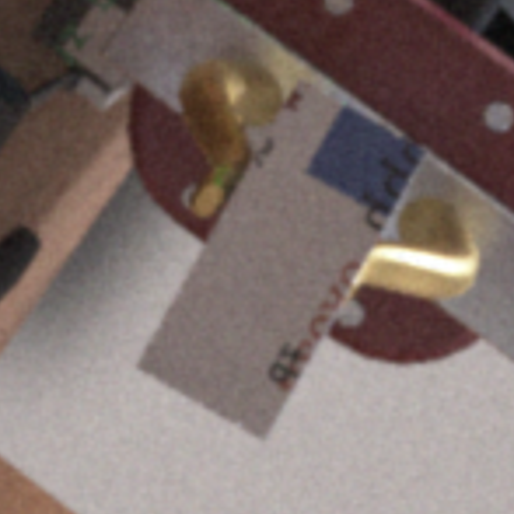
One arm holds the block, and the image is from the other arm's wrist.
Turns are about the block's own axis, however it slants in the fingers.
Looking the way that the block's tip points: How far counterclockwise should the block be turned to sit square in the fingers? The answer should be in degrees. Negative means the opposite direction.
+7.3
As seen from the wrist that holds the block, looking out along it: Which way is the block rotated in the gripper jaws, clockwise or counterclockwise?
Clockwise
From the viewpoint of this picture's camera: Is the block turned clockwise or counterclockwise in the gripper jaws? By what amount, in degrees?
Counterclockwise, 7.3°
